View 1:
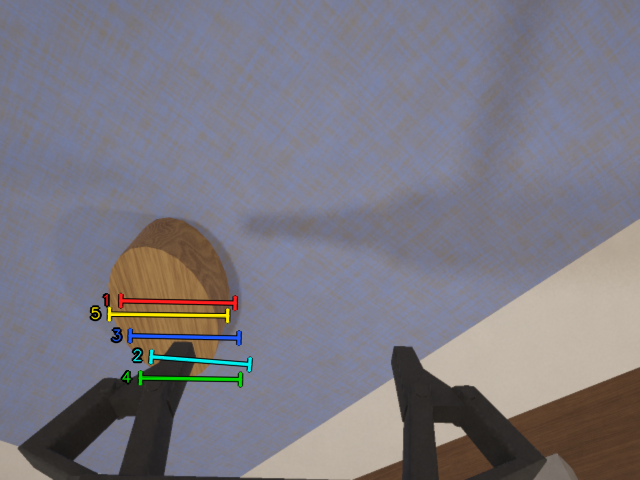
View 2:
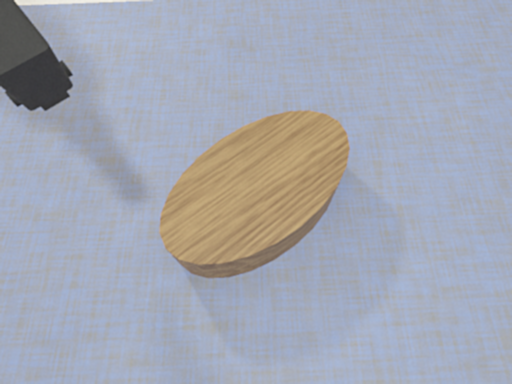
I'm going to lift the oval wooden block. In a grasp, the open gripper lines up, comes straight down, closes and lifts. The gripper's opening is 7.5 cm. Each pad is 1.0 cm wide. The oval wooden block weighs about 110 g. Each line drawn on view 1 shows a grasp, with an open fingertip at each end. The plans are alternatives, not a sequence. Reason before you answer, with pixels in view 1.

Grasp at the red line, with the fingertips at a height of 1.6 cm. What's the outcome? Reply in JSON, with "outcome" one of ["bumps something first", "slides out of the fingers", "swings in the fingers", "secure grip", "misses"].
Open fingertips: [120, 300] and [235, 303]
Way in: clear.
The fingers overlap it by 1.6 cm from their tips.
Width at the pads: 6.3 cm
Once gripped, the pads press on it head-on.
Weight: about 110 g
Center of mass: [175, 303], 0.3 cm horizontally from the middle of where it's gripped
The pads can hold that.
Answer: {"outcome": "secure grip"}

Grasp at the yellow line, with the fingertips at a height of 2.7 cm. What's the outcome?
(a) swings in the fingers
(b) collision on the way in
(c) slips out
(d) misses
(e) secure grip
Open fingertips: [109, 314] and [227, 315]
Way in: clear.
The fingers overlap it by 0.6 cm from their tips.
Width at the pads: 6.3 cm
Once gripped, the pads press on it head-on.
Weight: about 110 g
Center of mass: [175, 303], 0.0 cm horizontally from the middle of where it's gripped
The pads can hold that.
Answer: e

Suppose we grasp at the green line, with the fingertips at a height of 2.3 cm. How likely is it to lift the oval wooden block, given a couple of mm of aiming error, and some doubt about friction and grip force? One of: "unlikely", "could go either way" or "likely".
Open fingertips: [140, 378] and [240, 379]
Way in: clear.
Between the pads: nothing. They close 0.8 cm to the side of it.
Answer: unlikely
